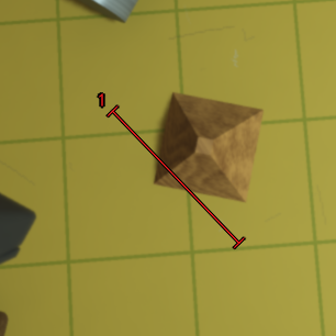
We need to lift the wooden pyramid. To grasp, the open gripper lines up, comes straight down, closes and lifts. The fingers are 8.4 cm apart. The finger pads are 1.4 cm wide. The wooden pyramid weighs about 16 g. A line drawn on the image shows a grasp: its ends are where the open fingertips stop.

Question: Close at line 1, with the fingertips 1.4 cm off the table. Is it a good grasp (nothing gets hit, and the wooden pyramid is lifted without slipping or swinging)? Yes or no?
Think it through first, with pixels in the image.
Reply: Open fingertips: (112, 111) and (239, 243)
Way in: clear.
The fingers overlap it by 0.9 cm from their tips.
They meet a corner or a slope.
That's too steep for friction to hold.
Answer: No
